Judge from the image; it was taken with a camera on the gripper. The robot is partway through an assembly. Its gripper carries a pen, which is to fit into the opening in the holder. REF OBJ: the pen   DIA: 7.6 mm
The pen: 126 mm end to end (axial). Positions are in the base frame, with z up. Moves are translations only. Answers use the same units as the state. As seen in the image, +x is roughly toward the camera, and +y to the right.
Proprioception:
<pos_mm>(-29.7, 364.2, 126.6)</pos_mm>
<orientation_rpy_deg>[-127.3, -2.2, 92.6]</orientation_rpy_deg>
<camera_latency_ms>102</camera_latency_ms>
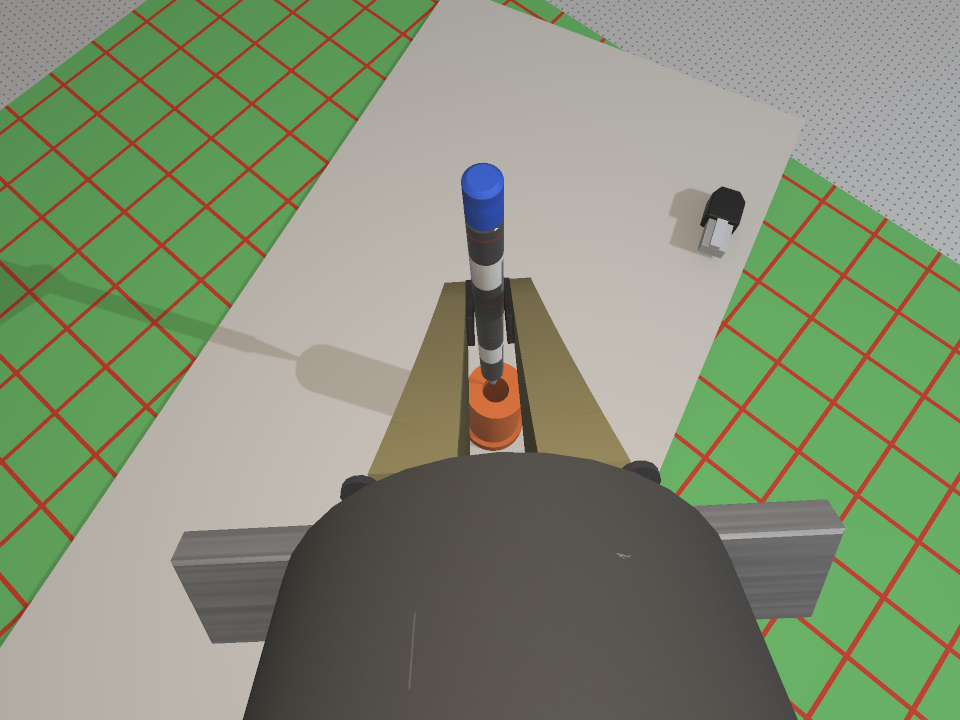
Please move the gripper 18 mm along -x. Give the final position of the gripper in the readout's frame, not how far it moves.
(-47.7, 364.2, 126.6)
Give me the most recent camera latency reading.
102 ms
